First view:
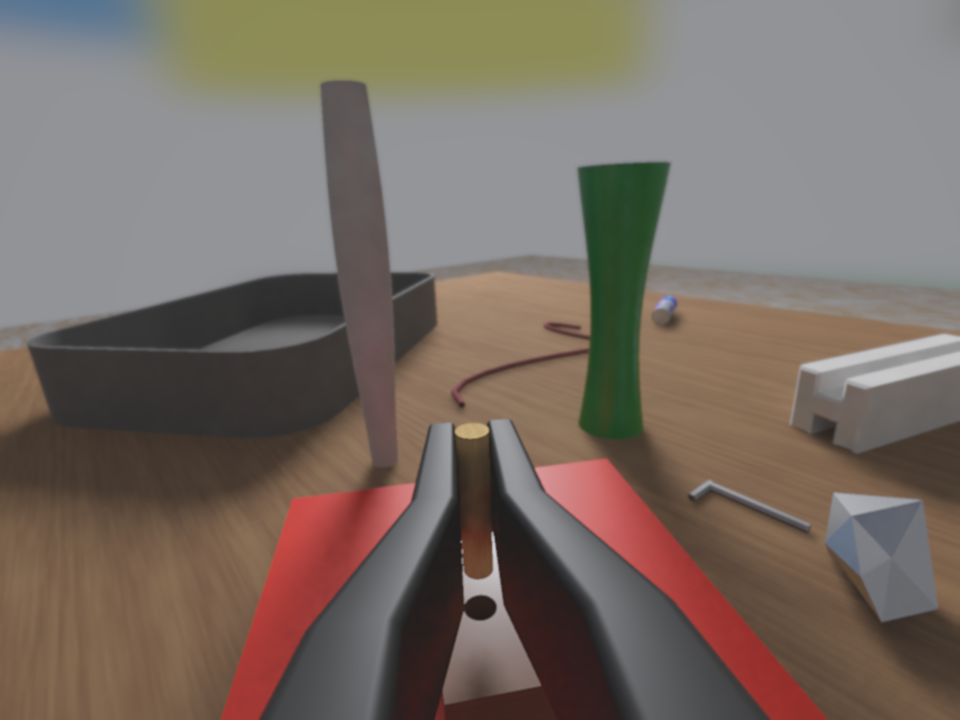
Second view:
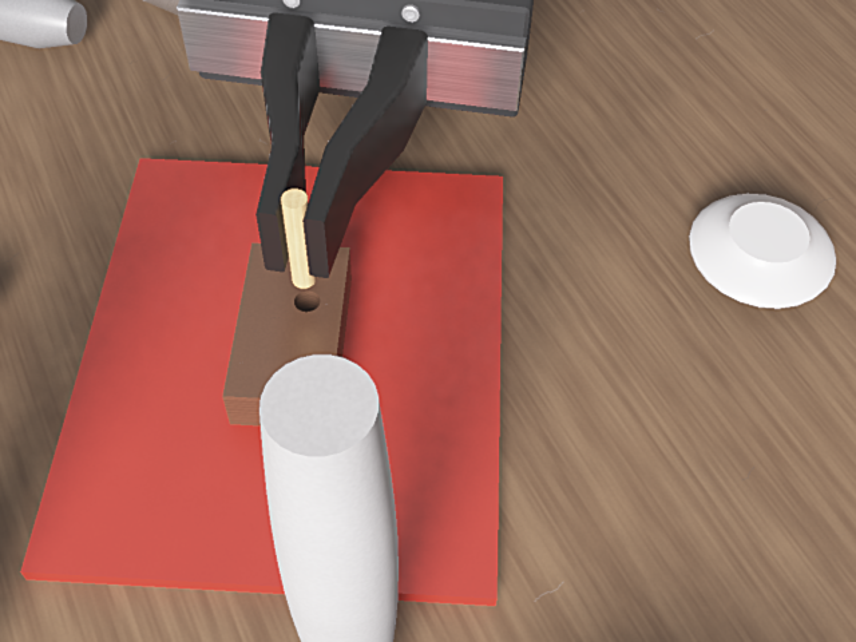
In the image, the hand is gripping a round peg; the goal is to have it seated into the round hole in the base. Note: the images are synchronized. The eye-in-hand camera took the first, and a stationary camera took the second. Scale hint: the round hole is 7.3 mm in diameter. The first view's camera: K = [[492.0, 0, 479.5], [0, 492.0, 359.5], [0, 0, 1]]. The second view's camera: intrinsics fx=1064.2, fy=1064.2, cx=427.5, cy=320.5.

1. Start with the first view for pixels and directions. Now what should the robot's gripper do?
It's lined up and straight, so push it straight in.
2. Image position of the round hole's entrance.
(480, 607)
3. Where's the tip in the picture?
(478, 568)
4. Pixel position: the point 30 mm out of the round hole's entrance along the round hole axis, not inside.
(474, 486)
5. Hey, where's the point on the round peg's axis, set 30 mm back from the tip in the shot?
(472, 439)
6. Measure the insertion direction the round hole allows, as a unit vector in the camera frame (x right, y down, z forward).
[0.04, 0.95, 0.31]
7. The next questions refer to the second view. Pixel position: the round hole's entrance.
(307, 301)
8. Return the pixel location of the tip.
(304, 278)
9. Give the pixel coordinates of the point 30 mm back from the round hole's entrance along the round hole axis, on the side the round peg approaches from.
(298, 231)
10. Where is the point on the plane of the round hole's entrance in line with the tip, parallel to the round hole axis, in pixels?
(307, 301)
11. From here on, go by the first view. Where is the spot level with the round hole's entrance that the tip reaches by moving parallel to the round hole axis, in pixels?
(480, 607)
